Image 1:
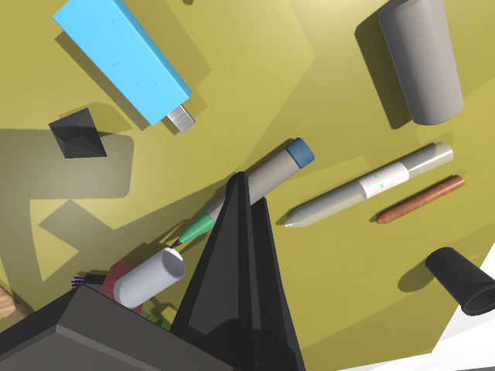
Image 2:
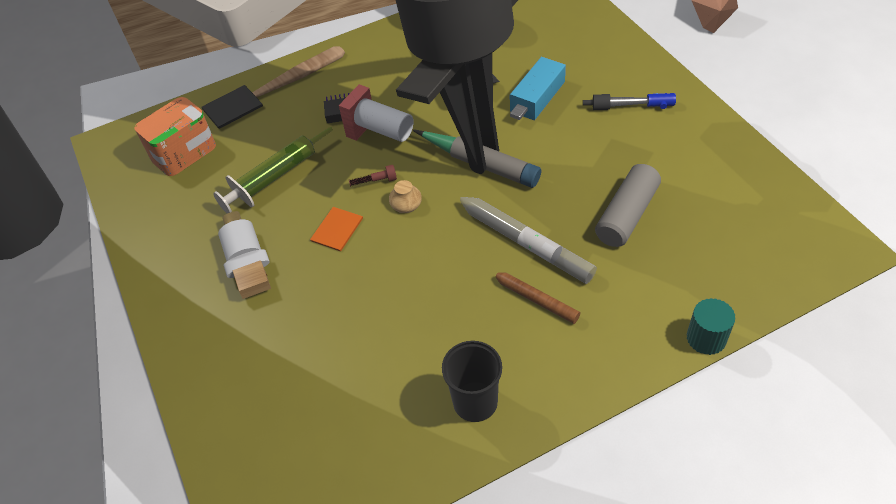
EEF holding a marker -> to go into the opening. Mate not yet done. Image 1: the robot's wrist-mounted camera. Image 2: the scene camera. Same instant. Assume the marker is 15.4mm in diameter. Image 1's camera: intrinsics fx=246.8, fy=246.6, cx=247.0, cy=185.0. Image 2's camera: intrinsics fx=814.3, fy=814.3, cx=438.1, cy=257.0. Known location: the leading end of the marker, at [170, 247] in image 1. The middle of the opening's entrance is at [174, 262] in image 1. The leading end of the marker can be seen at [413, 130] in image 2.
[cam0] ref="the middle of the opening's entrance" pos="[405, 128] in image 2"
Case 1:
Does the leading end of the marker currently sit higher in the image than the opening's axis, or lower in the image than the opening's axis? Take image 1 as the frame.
higher
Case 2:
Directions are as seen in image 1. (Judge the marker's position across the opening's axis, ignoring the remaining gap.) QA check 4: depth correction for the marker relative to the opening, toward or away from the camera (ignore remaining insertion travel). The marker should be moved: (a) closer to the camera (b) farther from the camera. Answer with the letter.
a
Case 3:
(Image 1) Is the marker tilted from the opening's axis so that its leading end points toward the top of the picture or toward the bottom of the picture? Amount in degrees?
down, 2°
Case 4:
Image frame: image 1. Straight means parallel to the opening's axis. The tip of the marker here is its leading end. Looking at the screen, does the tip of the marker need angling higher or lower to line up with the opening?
Higher
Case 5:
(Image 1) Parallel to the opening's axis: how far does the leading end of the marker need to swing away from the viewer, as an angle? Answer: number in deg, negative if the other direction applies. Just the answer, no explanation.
1
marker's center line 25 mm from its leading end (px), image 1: [201, 225]
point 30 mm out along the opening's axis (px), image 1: [212, 236]
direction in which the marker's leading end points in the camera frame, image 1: [-0.79, 0.59, 0.17]
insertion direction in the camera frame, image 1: [-0.81, 0.56, 0.19]
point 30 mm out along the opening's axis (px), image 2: [441, 141]
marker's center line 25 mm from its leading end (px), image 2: [442, 141]
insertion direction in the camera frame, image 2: [-0.85, -0.37, 0.37]
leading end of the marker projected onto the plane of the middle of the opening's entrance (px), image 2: [411, 129]
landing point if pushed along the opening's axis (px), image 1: [168, 249]
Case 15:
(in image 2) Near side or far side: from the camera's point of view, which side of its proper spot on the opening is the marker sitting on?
Far side
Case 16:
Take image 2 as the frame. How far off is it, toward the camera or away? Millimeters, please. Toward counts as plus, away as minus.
-9 mm
